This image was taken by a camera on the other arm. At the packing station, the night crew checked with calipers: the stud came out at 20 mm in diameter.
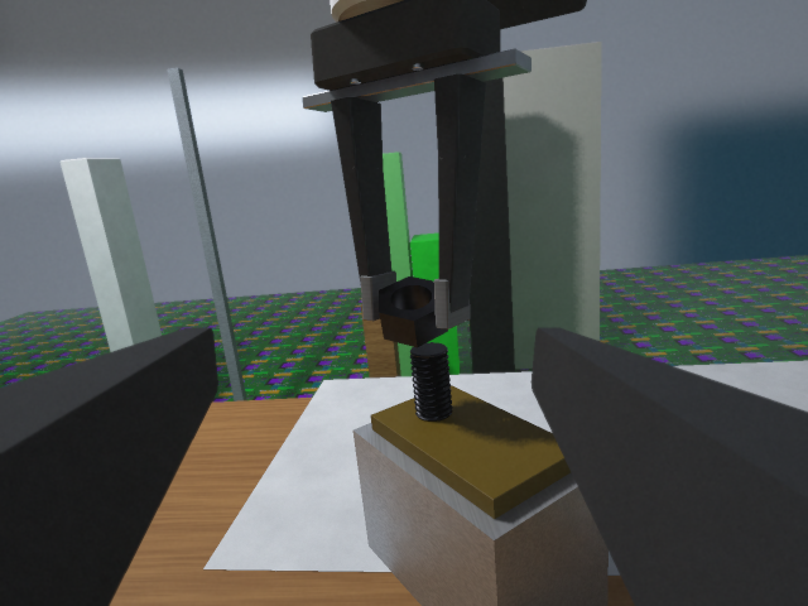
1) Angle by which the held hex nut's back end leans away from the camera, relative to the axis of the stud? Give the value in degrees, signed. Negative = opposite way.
-22
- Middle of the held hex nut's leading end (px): [414, 323]
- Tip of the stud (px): [428, 348]
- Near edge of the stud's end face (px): [429, 355]
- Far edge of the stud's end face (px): [427, 342]
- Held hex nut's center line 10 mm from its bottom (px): [412, 308]
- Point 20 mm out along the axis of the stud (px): [425, 311]
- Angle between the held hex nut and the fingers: 26°
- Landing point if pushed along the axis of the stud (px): [416, 347]
